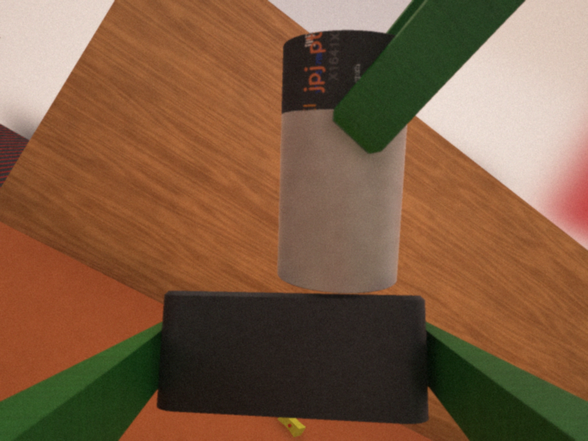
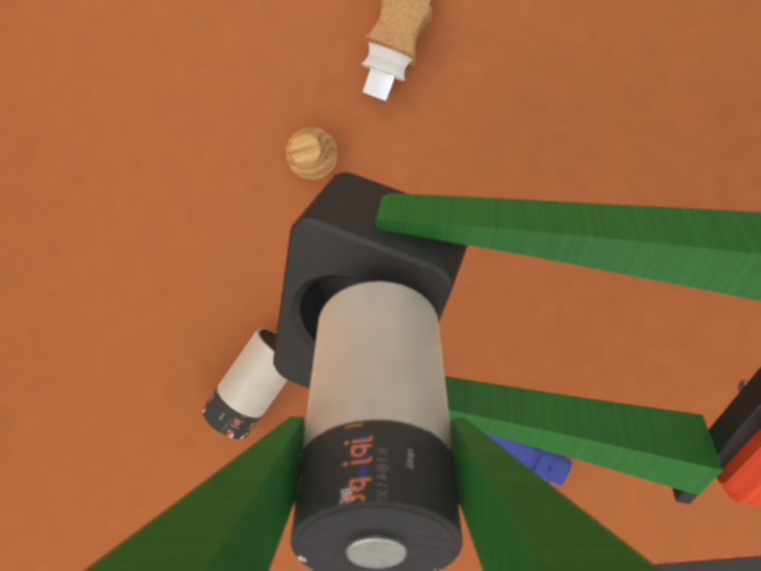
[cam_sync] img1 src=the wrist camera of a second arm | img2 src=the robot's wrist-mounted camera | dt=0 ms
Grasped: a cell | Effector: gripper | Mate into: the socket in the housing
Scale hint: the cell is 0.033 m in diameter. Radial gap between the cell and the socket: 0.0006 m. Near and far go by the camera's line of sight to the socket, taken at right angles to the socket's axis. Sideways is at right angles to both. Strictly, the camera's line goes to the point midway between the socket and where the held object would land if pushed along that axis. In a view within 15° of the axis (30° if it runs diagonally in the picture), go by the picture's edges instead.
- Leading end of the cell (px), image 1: (336, 275)
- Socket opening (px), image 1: (304, 293)
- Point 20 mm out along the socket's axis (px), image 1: (305, 227)
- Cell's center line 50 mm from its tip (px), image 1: (344, 91)
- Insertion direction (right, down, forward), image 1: [-0.02, 0.99, -0.17]
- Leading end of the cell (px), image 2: (378, 327)
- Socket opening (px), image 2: (349, 328)
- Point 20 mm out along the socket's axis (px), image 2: (323, 376)
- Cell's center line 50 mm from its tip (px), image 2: (377, 494)
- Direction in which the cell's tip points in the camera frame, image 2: [0.00, -0.63, 0.77]
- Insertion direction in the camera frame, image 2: [0.31, -0.59, 0.75]
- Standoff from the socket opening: 4.9 mm
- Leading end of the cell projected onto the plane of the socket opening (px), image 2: (384, 316)
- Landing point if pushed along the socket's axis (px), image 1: (336, 293)

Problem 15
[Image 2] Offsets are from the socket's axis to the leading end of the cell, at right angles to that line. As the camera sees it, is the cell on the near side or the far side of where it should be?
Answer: the near side

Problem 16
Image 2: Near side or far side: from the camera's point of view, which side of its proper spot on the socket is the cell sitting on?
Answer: Near side

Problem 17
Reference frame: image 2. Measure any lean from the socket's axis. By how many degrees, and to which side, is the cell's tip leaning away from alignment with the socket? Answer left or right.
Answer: 17 degrees, left

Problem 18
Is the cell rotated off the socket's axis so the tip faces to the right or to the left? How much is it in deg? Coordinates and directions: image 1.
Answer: Left, 2°

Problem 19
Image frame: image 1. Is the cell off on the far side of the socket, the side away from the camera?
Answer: No

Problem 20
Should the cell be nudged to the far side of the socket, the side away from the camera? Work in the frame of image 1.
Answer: Yes
